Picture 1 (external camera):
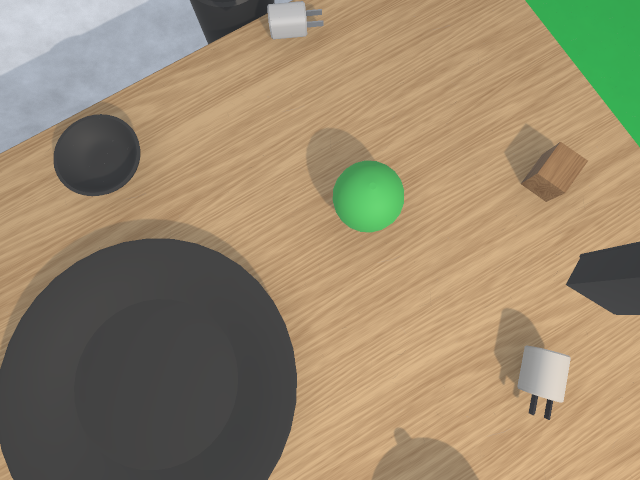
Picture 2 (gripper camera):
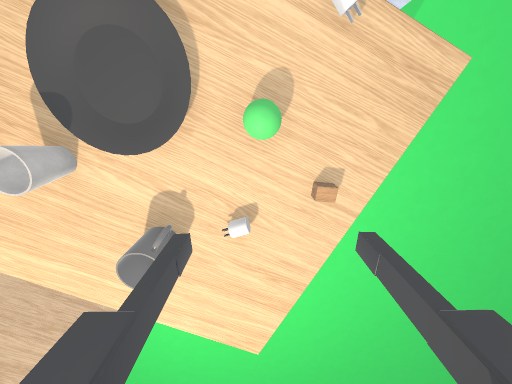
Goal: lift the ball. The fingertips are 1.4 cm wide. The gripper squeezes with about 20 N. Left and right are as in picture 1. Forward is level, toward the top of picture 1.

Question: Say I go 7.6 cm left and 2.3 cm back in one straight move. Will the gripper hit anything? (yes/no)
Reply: no
